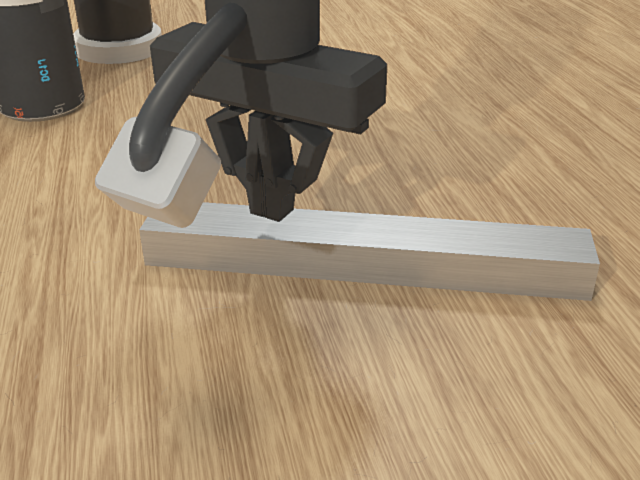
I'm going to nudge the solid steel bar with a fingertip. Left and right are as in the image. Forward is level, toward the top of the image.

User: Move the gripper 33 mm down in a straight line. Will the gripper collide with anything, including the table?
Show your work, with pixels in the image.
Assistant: Path of the gripper's tip: (272, 211) to (274, 258)
Height above the table: 41 mm to 8 mm
After 16 mm, a finger hits the solid steel bar at (266, 239).
Answer: Yes
